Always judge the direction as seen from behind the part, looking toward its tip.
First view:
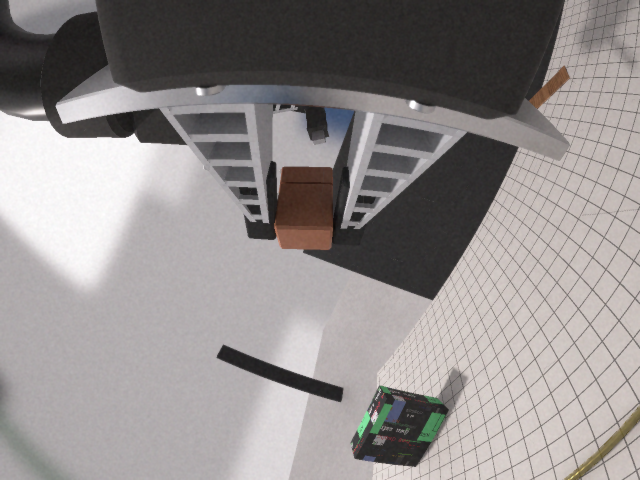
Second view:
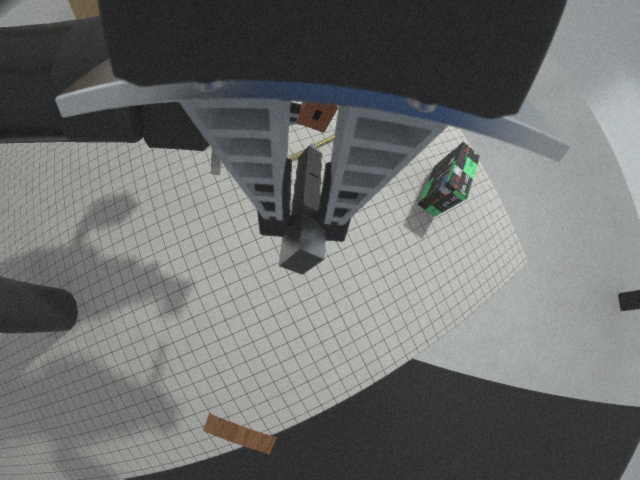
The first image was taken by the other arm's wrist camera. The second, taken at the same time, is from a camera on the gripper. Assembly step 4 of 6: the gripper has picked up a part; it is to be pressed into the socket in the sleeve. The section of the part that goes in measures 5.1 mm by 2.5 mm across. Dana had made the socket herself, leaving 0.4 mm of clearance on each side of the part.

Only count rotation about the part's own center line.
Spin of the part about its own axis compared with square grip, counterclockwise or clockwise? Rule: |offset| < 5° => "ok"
Clockwise

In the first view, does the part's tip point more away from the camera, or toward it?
Toward

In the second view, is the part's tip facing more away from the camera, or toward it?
Away

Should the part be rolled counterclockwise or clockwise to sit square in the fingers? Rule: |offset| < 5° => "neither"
Counterclockwise
